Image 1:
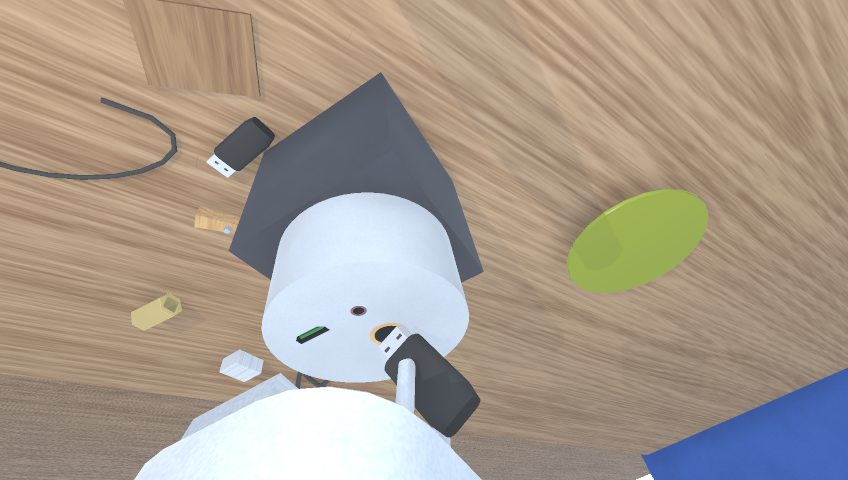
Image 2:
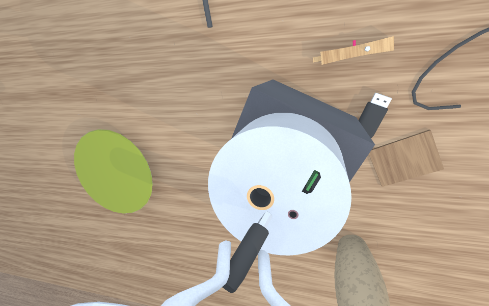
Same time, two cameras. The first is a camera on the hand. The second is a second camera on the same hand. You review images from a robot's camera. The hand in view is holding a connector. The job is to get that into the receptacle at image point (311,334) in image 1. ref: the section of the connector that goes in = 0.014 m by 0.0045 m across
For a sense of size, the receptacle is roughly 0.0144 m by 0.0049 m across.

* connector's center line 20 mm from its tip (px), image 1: (421, 373)
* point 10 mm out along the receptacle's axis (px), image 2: (311, 191)
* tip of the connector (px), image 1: (389, 338)
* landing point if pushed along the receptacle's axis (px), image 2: (269, 209)
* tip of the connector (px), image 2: (266, 217)
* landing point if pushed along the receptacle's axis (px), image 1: (388, 321)
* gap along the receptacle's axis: 7.6 mm
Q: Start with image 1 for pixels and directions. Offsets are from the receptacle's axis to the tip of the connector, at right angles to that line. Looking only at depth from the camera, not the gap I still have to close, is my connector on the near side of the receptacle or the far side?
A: It's on the near side.
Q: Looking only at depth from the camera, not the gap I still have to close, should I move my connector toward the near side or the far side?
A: Toward the far side.
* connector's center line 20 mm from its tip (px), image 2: (248, 248)
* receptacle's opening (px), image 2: (312, 182)
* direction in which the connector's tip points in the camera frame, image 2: [0.51, -0.66, 0.55]
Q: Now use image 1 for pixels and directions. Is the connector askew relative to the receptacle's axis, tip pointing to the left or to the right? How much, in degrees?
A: left, 28 deg
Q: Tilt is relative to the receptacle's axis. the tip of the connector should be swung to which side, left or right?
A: right
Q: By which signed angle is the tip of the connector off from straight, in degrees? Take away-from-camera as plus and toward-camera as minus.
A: +15°
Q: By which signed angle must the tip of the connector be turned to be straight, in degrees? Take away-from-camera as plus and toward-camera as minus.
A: -15°
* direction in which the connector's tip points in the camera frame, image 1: [-0.61, -0.40, 0.69]
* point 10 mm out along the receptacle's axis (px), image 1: (308, 357)
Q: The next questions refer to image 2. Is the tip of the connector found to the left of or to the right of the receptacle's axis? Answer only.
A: left
